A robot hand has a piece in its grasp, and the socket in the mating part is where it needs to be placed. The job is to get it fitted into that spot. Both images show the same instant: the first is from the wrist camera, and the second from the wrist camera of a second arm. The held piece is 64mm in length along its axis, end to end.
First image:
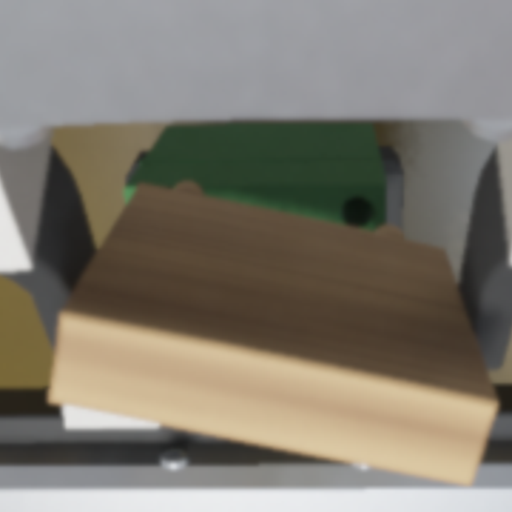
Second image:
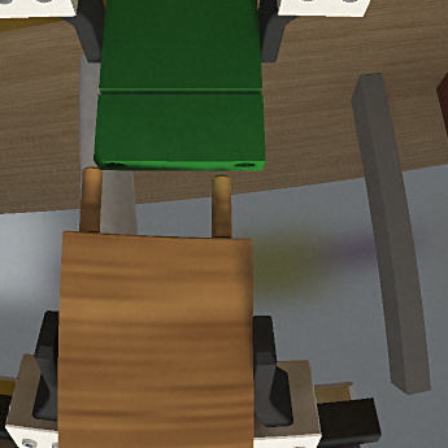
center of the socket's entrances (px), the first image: (255, 213)
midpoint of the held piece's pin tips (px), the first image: (288, 216)
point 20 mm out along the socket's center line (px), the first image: (247, 254)
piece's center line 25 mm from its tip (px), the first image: (283, 270)
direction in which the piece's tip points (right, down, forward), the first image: [-0.01, -0.46, 0.89]
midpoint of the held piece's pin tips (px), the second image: (158, 172)
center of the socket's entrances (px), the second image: (179, 166)
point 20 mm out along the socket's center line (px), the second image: (178, 255)
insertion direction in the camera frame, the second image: [0.00, -0.92, 0.39]
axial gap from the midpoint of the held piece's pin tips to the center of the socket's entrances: 1.5 mm
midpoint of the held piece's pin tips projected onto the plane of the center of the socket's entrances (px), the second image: (158, 166)
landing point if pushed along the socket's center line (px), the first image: (289, 213)

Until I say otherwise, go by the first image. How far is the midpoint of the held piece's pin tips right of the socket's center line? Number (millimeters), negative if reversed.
4.8

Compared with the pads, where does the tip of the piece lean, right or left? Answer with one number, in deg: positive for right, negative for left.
0

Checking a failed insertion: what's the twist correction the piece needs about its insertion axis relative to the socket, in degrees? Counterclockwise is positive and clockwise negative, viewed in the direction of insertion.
13°

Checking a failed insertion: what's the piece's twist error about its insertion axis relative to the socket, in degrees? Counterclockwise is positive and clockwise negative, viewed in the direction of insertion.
-13°

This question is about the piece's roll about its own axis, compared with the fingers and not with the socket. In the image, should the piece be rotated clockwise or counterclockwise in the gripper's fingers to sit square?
counterclockwise
